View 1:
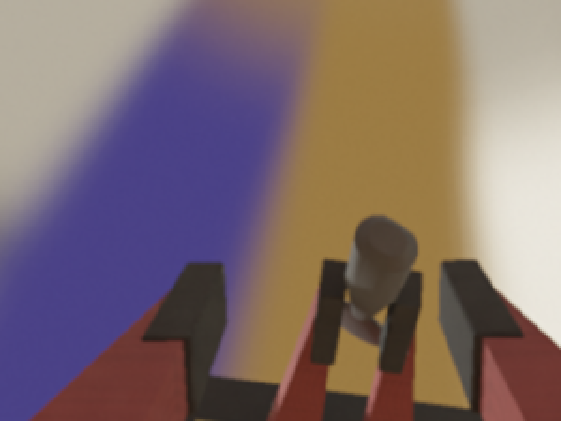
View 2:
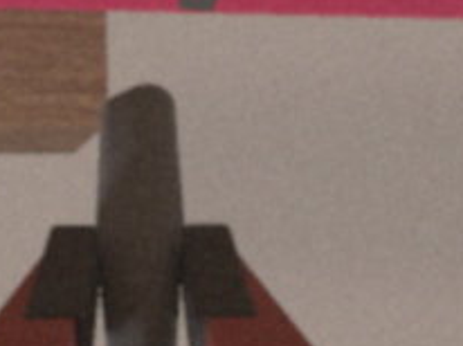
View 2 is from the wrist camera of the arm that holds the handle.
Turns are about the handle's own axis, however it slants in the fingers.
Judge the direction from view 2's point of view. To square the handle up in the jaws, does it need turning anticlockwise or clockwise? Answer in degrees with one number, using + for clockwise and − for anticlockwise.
27.0
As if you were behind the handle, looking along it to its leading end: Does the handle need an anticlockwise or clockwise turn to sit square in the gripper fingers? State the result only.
clockwise
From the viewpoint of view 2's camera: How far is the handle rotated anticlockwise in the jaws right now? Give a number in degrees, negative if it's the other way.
27.0
